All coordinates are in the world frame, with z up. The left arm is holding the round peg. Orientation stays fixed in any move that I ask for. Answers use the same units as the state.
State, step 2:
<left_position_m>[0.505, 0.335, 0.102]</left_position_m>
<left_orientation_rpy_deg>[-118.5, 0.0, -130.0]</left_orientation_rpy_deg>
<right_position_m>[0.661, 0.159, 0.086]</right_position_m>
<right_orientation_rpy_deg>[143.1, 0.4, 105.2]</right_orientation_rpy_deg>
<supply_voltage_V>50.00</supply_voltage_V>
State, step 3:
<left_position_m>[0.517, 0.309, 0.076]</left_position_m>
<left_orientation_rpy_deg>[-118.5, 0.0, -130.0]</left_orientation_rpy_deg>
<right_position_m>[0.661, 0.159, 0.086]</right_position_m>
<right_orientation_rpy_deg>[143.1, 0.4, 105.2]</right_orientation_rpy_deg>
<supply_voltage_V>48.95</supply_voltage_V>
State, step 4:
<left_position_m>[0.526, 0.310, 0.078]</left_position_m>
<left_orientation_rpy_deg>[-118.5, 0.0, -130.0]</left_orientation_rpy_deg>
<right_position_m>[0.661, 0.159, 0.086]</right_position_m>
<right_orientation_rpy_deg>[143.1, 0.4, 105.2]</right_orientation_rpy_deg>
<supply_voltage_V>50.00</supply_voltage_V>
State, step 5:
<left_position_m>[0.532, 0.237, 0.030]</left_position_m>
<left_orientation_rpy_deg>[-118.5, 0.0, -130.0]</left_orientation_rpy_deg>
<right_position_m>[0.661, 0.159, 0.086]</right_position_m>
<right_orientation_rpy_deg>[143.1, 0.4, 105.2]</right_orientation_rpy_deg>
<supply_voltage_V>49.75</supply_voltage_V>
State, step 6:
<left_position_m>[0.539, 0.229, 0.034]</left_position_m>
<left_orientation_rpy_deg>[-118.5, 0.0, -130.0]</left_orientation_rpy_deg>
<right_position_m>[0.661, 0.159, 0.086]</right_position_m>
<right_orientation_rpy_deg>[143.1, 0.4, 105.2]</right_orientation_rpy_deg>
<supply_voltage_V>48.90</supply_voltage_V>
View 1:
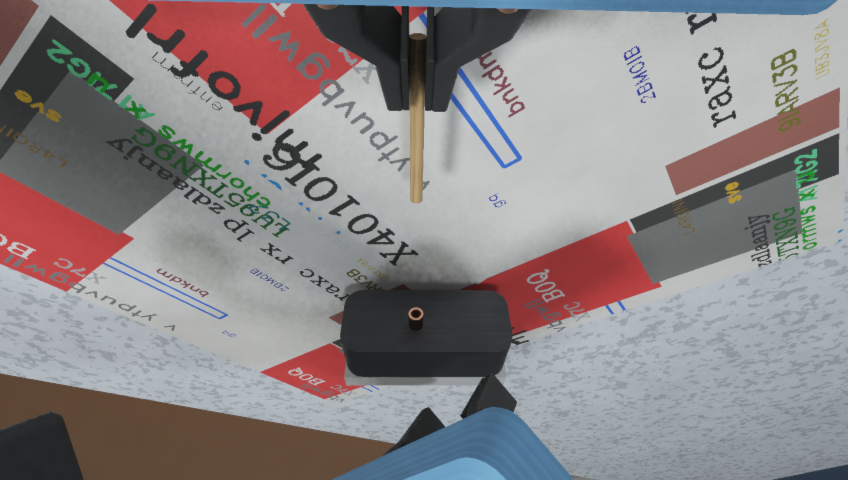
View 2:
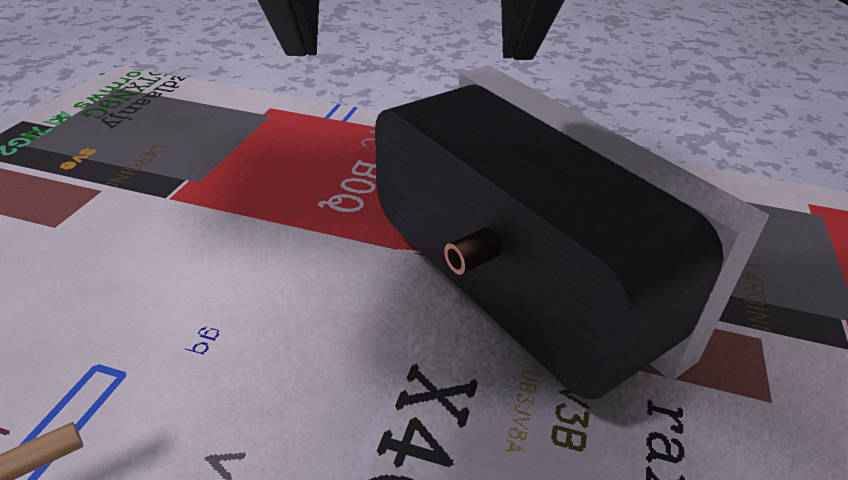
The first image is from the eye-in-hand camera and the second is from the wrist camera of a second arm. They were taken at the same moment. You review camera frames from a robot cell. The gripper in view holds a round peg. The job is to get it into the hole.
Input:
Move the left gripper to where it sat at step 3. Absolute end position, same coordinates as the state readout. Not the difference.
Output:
[0.517, 0.309, 0.076]
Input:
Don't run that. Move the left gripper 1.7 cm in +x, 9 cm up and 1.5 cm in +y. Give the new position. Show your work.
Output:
Now at [0.539, 0.229, 0.034]
Move by [0.017, 0.015, 0.090]
x: 0.539 + 0.017 = 0.556
y: 0.229 + 0.015 = 0.244
z: 0.034 + 0.090 = 0.124
=> [0.556, 0.244, 0.124]
